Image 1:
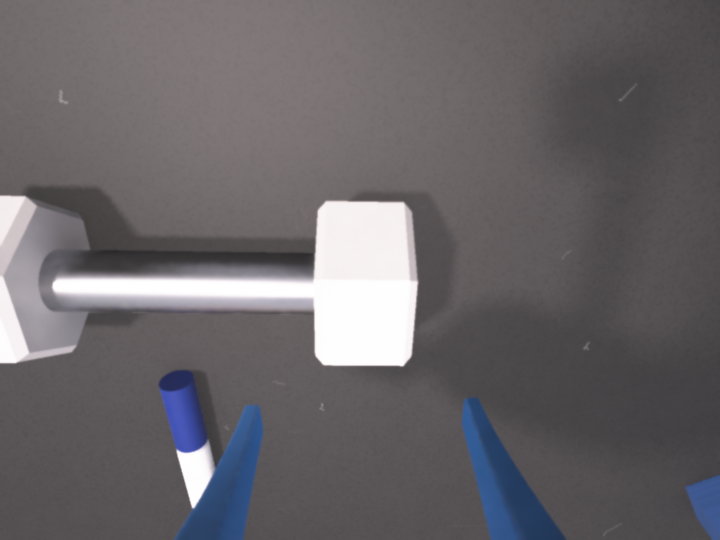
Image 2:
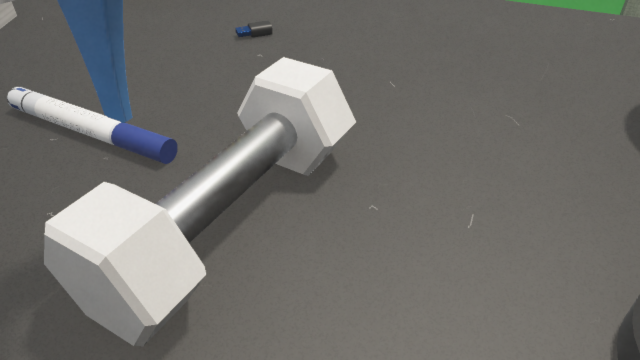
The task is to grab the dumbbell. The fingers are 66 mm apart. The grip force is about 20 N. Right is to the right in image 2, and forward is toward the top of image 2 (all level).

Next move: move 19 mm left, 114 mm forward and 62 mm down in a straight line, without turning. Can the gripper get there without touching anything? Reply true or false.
true
